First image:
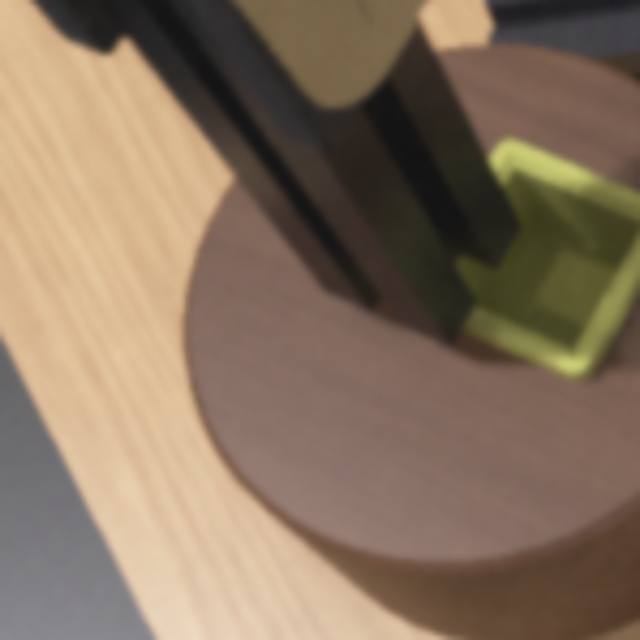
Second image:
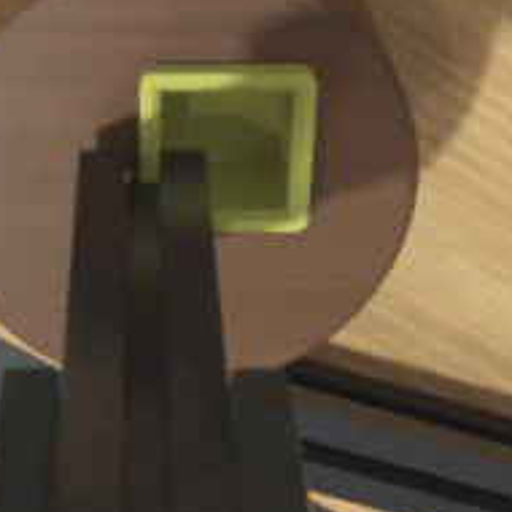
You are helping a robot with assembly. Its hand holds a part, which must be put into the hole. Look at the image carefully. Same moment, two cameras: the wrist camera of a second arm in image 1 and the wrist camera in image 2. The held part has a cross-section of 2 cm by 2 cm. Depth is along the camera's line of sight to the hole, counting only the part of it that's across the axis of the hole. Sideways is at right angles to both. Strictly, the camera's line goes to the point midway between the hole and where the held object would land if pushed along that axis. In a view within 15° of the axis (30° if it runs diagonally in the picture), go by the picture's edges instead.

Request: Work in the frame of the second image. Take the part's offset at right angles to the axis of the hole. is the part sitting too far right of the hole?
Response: no
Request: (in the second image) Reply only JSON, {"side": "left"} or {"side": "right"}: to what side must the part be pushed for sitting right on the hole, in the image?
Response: {"side": "right"}
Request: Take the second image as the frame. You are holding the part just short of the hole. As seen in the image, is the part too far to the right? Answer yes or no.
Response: No
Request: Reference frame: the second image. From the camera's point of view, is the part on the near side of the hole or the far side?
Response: The far side.
